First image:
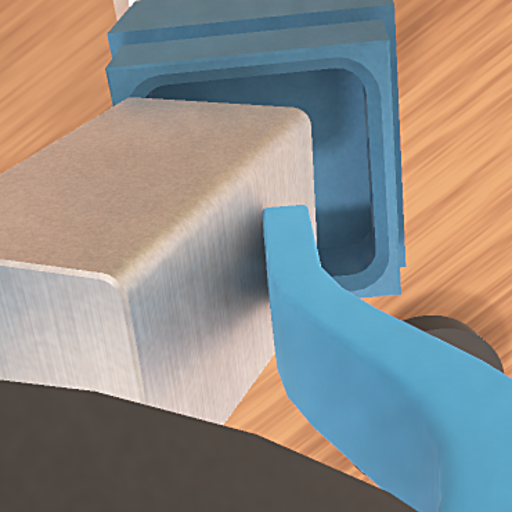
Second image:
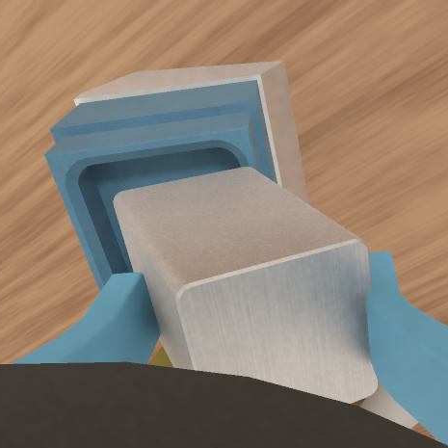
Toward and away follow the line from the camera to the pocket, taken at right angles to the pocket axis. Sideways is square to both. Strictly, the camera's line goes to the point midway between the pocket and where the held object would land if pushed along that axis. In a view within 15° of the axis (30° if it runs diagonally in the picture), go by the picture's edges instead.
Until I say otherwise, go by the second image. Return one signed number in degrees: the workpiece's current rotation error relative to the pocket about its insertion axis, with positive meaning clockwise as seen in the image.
3
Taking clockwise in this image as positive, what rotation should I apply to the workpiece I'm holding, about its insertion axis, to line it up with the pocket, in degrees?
-3°
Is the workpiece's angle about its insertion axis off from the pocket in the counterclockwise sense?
No.
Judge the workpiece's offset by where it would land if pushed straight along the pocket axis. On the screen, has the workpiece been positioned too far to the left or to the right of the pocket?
It has been positioned too far to the right.
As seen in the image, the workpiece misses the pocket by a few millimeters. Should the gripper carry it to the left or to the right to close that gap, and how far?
To the left, 5.6 mm
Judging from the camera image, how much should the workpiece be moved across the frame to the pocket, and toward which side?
5.6 mm toward the left
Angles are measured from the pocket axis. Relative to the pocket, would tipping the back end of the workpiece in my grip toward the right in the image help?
No
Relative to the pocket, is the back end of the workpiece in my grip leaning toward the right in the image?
Yes
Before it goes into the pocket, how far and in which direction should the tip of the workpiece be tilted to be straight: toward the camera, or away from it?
10° toward the camera
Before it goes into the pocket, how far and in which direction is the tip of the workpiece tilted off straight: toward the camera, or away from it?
10° away from the camera
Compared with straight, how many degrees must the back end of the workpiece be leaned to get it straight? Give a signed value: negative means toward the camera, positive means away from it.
+10°
